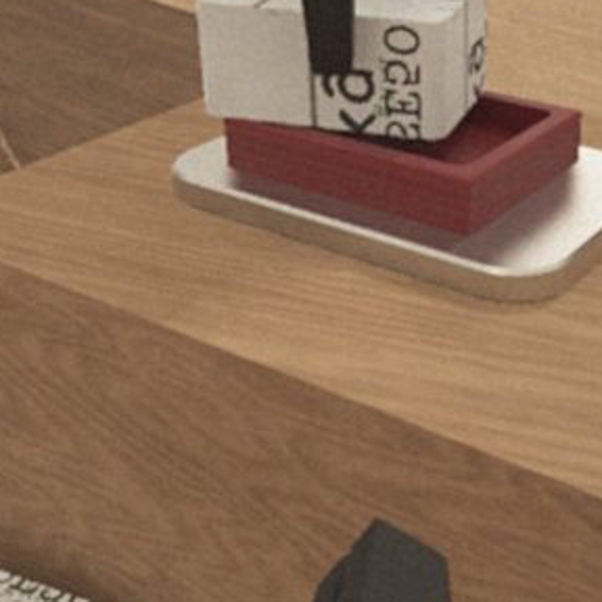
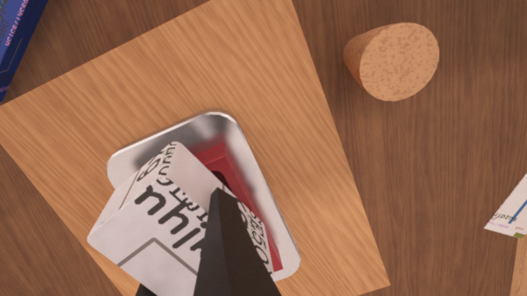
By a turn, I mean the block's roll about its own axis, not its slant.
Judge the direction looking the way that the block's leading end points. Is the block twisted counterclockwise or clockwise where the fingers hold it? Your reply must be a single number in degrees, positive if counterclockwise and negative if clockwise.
-12
